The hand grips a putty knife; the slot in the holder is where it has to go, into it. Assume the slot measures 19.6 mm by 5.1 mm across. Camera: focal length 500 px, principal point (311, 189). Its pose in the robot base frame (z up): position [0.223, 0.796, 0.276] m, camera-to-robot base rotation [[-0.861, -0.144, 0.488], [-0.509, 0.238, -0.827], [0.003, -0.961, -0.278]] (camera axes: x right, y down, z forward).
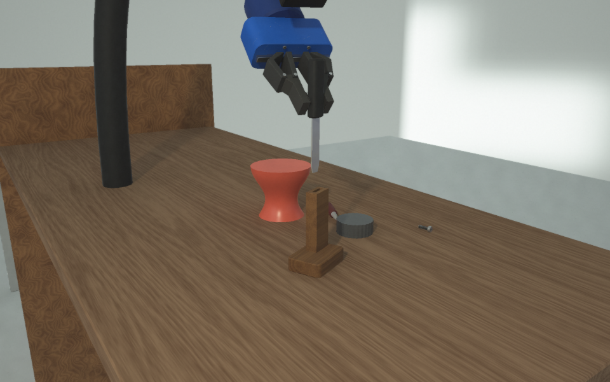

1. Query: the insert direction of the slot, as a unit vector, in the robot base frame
[0.00, 0.00, -1.00]
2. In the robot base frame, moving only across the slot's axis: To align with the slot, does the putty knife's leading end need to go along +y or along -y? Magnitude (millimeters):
Can't tell exactly from this view: probably between 9.0 mm -y and 2.0 mm +y. I'd look again from closer, or from another side.
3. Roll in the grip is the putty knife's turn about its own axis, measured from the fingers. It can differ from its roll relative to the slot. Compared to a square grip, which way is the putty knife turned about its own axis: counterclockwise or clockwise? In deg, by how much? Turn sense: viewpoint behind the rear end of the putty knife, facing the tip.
Hard to tell from this view: probably between 15 deg counterclockwise and 52 deg counterclockwise. A closer look or another angle would help.
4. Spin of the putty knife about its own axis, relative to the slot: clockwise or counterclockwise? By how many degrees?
Hard to tell from this view: probably between 34 deg clockwise and 3 deg counterclockwise. I'd look again from closer, or from another side.
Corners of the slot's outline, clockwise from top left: (311, 191), (319, 188), (322, 188), (315, 192)
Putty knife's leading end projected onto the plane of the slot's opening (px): (314, 189)
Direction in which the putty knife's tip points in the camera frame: [-0.01, 0.96, 0.28]
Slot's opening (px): (317, 190)
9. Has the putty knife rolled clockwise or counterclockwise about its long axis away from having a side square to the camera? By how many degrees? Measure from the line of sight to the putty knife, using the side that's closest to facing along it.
Can't tell exactly from this view: somewhere between 41 deg clockwise and 4 deg clockwise. I'd look again from closer, or from another side.
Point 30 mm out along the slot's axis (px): (317, 167)
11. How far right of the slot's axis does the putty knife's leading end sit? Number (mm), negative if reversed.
-3.3
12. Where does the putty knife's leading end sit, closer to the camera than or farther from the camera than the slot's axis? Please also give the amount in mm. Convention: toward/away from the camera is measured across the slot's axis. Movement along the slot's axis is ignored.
Unclear from this view: somewhere between 6.0 mm closer and 13.0 mm farther. I'd look again from closer, or from another side.
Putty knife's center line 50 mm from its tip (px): (315, 133)
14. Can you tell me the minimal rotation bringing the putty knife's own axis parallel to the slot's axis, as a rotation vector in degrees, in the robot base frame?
[0, 1, 0]
